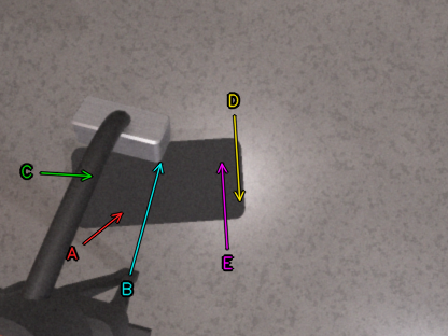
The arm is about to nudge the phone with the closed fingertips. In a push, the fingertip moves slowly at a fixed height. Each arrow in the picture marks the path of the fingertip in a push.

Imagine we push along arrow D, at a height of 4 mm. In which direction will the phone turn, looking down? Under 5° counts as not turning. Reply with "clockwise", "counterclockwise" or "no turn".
clockwise

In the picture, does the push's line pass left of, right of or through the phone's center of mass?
Right of it

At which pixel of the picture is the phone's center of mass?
(159, 183)

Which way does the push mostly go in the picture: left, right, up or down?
down

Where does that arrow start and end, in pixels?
From (234, 115) to (239, 200)
